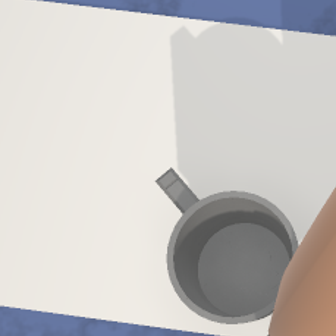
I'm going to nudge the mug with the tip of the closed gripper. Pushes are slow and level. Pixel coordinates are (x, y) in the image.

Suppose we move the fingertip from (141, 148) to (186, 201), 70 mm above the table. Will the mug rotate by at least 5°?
No
